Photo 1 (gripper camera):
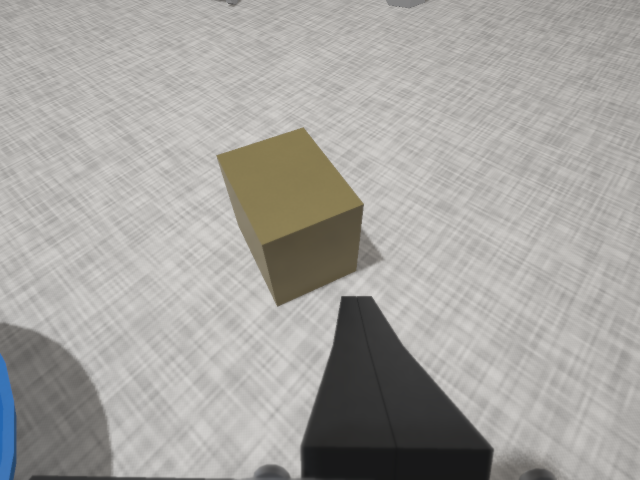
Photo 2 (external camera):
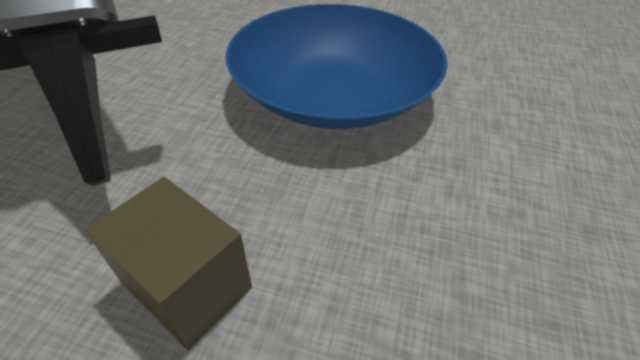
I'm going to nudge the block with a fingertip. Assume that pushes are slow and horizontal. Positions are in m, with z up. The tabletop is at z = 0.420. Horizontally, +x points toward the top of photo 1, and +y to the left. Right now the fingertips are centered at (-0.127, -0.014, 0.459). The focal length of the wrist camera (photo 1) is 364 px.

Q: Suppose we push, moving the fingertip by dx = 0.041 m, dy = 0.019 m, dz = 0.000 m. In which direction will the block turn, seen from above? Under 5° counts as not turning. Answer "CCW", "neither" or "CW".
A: neither

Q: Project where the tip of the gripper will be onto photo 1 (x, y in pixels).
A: (304, 221)

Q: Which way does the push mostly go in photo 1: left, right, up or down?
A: up

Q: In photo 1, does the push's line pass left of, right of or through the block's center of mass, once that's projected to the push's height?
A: Through it
